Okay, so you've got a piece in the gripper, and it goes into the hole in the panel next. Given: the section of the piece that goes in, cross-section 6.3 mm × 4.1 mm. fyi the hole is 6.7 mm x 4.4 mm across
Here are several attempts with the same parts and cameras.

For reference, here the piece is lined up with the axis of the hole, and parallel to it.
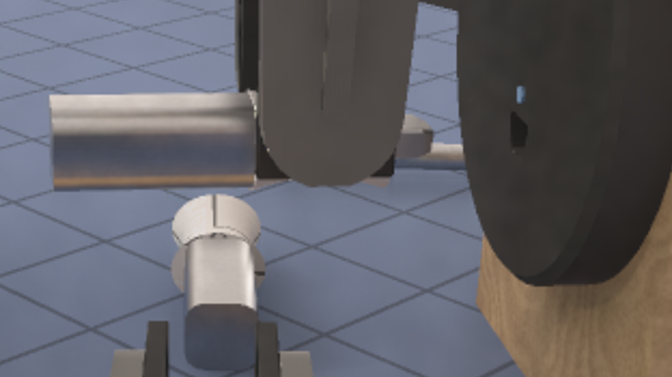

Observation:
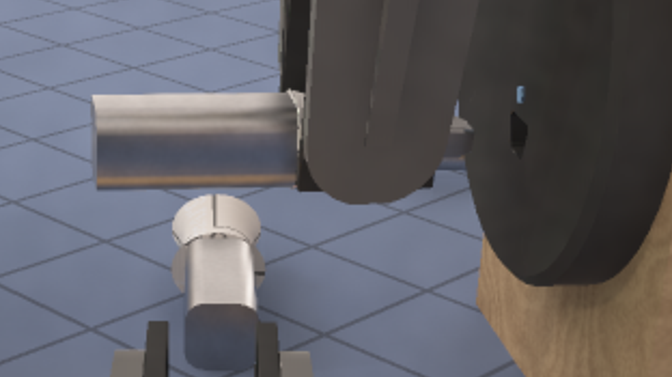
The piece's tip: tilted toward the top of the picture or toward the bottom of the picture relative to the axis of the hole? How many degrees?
0°

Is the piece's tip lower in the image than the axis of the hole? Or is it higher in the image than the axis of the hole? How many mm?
0.0 mm

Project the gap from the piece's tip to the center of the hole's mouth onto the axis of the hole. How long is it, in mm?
6.2 mm
